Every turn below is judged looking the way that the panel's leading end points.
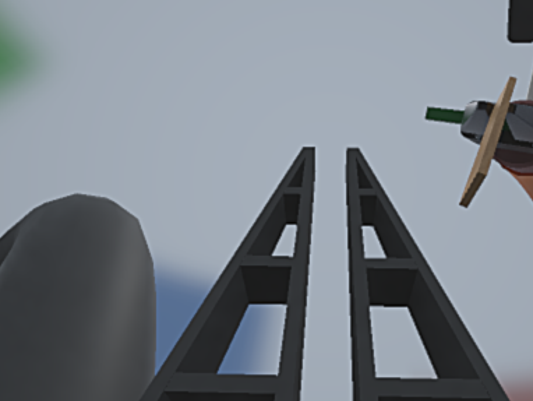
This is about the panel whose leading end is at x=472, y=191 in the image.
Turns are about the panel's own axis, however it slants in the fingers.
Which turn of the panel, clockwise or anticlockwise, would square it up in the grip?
Clockwise
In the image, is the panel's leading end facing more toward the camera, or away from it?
Toward
